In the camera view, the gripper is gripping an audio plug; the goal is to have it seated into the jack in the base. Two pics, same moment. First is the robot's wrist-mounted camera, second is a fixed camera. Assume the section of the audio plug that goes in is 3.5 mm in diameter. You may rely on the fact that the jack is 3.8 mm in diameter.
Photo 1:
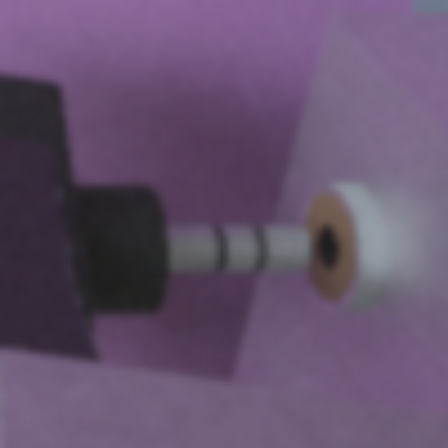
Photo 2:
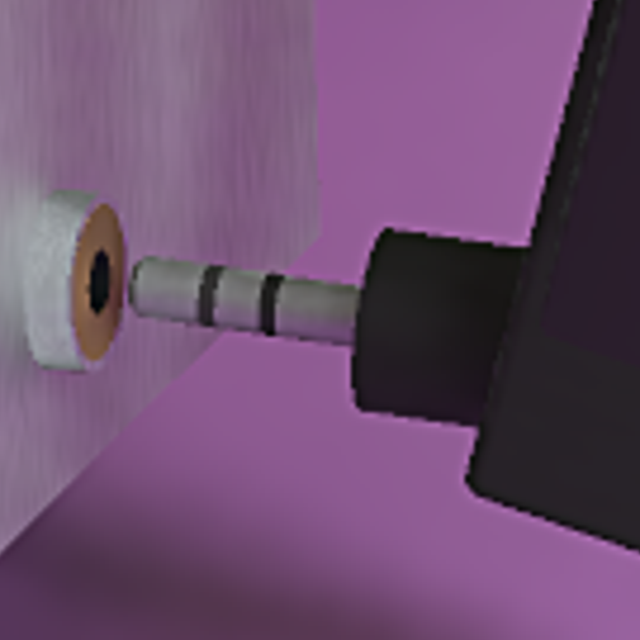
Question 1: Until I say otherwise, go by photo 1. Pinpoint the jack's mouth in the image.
(328, 247)
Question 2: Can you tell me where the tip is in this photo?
(307, 248)
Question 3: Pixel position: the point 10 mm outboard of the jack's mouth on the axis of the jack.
(222, 248)
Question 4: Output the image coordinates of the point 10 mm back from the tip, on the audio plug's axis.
(194, 248)
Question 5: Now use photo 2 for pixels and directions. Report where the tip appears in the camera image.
(133, 284)
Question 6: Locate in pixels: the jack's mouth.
(99, 282)
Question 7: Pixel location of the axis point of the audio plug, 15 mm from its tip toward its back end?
(391, 322)
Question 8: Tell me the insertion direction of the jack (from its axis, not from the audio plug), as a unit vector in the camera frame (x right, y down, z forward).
[-0.94, -0.08, 0.34]
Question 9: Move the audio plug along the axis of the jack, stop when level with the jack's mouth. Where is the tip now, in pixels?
(99, 282)
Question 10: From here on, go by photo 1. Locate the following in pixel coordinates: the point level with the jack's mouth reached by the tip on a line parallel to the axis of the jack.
(328, 247)
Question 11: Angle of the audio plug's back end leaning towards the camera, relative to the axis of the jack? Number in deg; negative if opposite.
-6
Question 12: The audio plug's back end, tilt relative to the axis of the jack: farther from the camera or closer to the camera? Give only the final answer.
Farther
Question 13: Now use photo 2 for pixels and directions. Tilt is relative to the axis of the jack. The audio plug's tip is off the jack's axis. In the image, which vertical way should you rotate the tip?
Down
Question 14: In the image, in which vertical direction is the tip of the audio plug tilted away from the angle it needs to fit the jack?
Up
